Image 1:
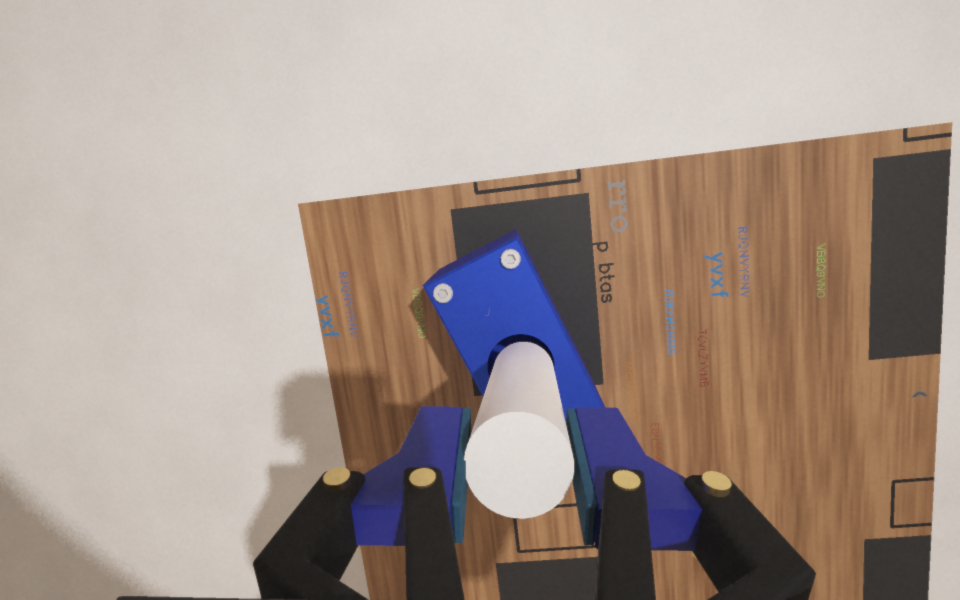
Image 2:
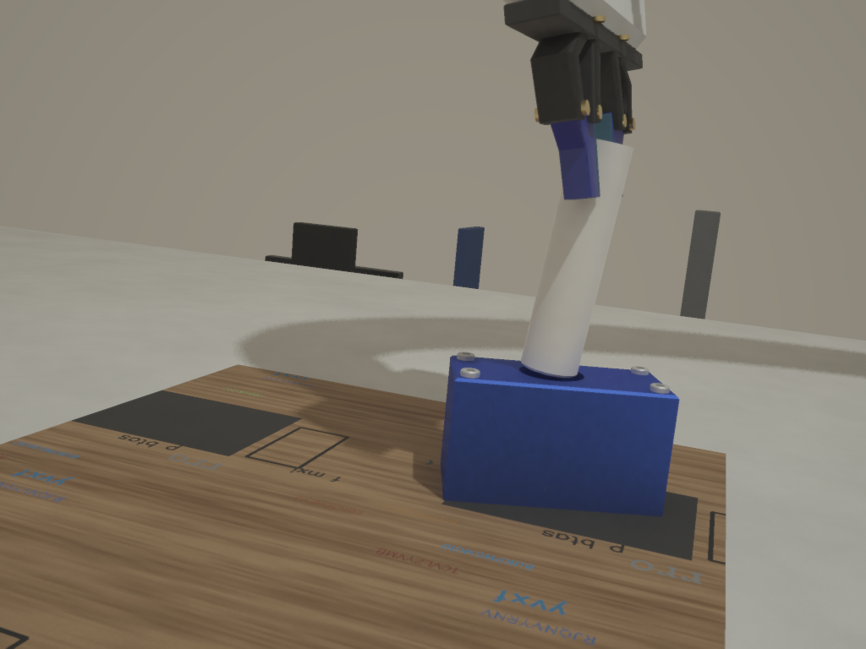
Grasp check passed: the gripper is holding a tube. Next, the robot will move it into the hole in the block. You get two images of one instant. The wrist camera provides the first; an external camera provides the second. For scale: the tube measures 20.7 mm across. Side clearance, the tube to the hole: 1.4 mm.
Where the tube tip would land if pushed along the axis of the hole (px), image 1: [523, 369]
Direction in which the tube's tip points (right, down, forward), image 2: [-0.20, 0.96, 0.19]
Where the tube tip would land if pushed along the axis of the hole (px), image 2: [547, 372]
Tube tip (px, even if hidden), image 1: [523, 370]
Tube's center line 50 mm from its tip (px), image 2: [581, 233]

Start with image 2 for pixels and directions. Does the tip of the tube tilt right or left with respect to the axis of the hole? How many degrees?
Left, 7 deg
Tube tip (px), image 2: [548, 369]
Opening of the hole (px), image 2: [551, 372]
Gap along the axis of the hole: 1 mm

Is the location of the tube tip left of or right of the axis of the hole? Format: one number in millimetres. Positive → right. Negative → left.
-1

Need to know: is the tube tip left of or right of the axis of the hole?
Left
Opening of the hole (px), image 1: [520, 366]
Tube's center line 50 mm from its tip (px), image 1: [521, 414]

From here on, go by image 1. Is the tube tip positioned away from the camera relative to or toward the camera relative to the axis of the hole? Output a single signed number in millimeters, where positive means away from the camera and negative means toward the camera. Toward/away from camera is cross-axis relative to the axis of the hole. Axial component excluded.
1
